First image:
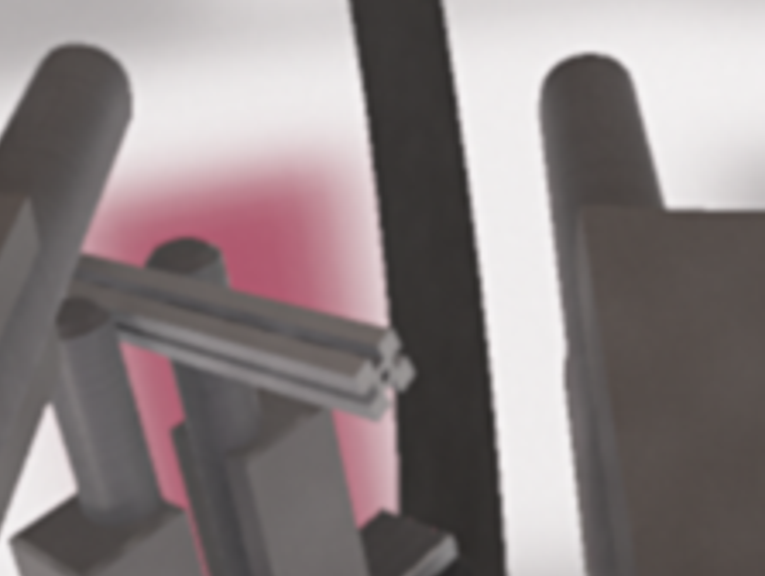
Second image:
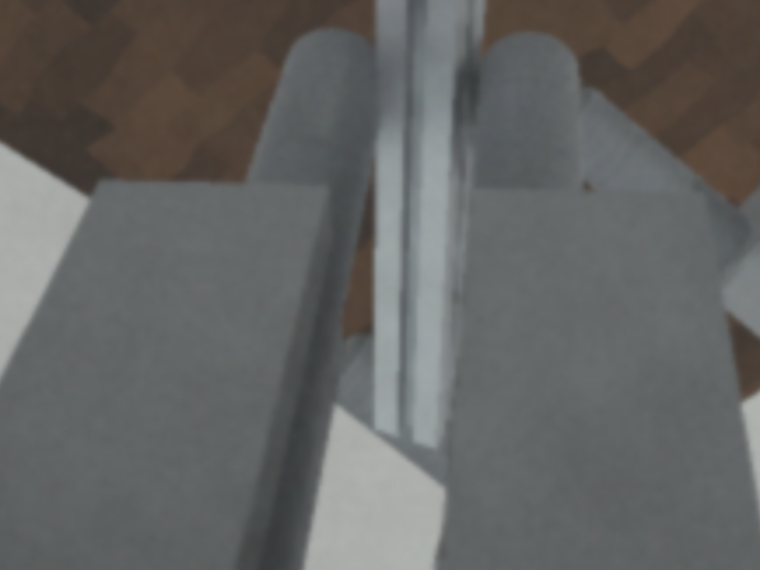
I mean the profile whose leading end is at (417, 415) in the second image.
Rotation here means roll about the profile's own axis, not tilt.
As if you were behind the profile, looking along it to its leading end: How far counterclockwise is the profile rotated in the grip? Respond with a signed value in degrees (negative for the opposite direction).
-18
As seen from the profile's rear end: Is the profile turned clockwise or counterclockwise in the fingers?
clockwise
